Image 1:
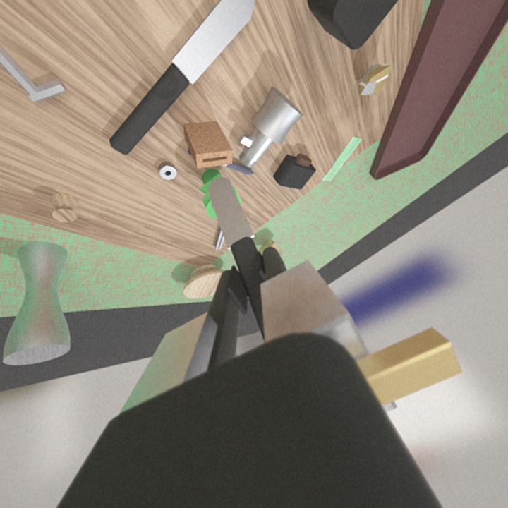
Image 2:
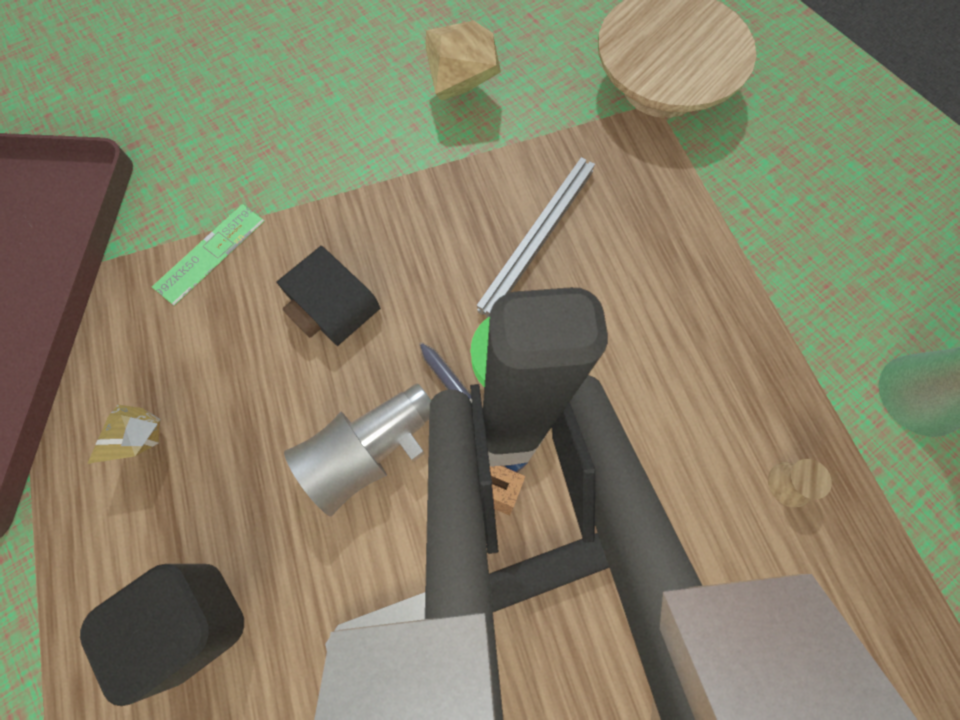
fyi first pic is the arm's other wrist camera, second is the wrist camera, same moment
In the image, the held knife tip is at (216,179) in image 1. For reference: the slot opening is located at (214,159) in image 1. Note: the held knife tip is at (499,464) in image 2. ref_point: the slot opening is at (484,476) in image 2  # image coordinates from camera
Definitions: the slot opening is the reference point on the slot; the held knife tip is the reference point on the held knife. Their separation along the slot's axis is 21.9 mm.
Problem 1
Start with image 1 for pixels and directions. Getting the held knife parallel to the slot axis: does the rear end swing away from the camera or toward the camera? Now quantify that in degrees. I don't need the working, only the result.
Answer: away, 2°
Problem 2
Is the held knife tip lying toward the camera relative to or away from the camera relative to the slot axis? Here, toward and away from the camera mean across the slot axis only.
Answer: away
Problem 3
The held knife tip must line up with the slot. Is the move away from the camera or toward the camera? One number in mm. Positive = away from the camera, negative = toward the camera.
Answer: -2.2
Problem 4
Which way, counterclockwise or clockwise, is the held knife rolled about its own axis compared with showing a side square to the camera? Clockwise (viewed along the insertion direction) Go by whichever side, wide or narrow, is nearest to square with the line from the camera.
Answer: counterclockwise
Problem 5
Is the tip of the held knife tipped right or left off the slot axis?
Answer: right
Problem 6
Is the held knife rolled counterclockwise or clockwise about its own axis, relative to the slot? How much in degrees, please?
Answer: counterclockwise, 28°
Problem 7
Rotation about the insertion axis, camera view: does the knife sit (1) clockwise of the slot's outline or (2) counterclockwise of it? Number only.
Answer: 2
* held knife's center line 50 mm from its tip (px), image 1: (232,220)
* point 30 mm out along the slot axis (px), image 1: (225,180)
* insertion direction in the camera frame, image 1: [-0.37, -0.80, 0.46]
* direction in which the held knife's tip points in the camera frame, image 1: [-0.33, -0.80, 0.50]
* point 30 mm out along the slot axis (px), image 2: (483,466)
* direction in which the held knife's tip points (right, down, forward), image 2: [-0.02, 0.32, 0.95]
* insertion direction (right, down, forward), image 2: [0.01, 0.35, 0.94]
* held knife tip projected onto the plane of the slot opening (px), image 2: (499,472)
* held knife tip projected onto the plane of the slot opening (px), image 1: (209,164)
